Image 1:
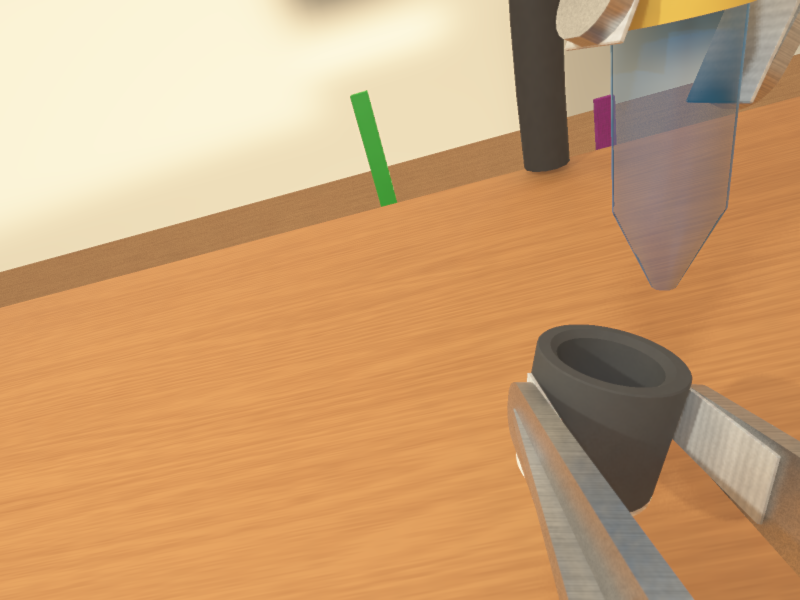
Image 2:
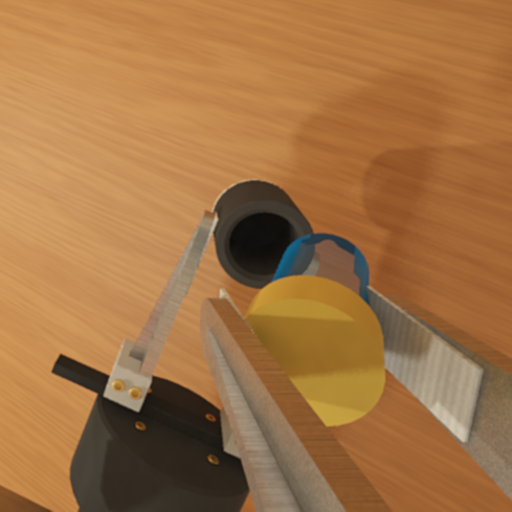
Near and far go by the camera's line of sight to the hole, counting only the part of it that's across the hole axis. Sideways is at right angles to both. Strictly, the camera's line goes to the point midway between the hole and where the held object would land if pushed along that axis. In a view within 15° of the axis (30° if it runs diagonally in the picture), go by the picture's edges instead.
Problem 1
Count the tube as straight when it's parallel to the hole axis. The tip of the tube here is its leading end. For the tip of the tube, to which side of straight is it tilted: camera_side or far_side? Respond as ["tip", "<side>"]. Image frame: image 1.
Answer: ["tip", "far_side"]

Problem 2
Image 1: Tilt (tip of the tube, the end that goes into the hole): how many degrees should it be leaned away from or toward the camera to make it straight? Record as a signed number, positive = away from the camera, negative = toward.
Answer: -13°

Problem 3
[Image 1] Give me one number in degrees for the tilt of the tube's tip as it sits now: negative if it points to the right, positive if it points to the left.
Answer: -11°

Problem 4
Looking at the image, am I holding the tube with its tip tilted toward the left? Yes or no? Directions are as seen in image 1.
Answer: No

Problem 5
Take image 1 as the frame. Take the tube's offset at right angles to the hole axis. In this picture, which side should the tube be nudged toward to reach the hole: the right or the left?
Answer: It should be nudged toward the left.

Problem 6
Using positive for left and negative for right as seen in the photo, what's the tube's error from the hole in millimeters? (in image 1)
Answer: -7.8 mm

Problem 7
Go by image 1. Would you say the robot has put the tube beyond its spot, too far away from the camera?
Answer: Yes

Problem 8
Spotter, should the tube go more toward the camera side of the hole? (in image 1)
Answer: Yes
